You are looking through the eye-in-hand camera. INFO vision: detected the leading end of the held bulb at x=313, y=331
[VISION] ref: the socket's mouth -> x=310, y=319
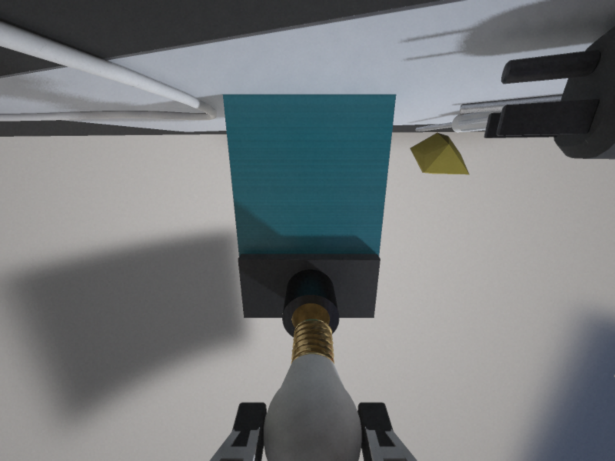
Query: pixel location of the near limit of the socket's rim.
x=310, y=303
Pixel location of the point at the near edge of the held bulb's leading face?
x=312, y=319
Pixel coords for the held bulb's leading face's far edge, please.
x=313, y=343
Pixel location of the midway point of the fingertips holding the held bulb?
x=312, y=412
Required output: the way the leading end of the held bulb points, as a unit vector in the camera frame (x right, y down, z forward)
[0.03, -0.44, 0.90]
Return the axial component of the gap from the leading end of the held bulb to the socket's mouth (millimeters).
7.1 mm
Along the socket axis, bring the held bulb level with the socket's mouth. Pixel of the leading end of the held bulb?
x=312, y=320
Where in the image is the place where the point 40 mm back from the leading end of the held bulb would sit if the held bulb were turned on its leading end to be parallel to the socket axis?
x=316, y=435
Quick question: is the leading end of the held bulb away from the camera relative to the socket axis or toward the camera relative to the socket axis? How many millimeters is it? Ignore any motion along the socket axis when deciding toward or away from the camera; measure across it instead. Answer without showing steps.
Away, 0.8 mm
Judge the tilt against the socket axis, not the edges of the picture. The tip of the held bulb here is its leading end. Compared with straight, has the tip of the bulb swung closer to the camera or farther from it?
closer
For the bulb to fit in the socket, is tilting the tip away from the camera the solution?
Yes
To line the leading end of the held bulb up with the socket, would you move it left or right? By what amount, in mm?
Left, 0.8 mm
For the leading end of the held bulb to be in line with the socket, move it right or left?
Left
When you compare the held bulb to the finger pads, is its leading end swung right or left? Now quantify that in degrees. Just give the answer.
Right, 1.5°
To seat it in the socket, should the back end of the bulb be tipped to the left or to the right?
right
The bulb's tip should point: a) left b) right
a
